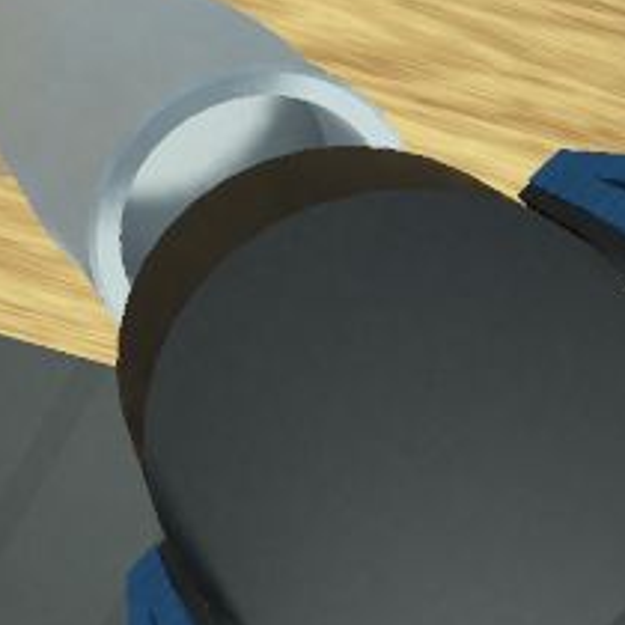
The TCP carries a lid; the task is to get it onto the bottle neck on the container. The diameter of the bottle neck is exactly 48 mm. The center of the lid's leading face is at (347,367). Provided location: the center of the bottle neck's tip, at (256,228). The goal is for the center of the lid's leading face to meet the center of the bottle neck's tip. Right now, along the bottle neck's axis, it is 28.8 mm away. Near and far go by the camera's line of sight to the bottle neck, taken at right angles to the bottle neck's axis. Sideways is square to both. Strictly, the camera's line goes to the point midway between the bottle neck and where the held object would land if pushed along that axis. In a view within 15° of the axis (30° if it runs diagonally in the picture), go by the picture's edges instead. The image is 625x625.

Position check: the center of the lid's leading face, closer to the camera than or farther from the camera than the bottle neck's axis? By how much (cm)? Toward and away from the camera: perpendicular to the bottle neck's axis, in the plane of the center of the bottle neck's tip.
0.18 cm farther
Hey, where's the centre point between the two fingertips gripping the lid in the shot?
(360,387)
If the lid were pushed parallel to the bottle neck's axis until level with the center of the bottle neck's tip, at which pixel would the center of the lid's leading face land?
(241,256)
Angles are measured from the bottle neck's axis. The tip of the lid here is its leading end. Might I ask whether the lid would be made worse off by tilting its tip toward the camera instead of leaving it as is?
No
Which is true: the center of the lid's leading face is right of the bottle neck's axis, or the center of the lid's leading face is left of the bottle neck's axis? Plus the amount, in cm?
0.43 cm left
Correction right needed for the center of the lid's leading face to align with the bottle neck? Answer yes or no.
Yes
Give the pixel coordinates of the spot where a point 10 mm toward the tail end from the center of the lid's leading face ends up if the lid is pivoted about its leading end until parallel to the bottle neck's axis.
(395,418)
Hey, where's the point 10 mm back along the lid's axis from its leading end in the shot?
(381,408)
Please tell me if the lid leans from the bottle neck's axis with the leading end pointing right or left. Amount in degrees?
2° right
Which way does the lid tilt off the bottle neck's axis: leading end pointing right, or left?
Right
